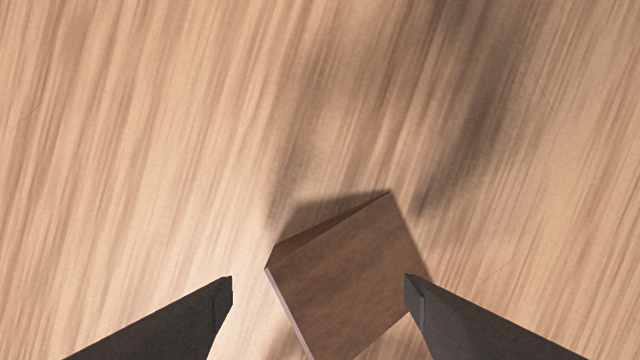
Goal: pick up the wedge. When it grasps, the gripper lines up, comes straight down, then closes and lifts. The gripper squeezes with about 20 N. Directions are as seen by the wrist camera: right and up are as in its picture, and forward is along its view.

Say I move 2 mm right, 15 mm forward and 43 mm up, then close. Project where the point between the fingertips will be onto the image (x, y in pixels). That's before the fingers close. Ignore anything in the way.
[322, 186]

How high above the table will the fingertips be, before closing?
21 mm

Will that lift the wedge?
No.

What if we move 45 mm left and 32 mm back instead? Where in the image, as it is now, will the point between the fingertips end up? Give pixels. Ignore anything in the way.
[179, 320]
